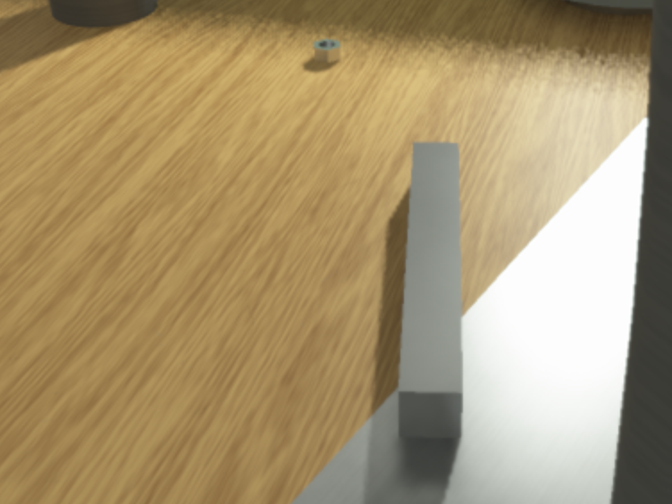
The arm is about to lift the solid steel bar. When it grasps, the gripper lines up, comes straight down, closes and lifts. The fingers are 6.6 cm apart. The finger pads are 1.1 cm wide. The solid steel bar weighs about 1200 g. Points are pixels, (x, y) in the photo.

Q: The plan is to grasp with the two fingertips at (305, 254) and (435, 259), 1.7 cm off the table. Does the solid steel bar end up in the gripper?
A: No.
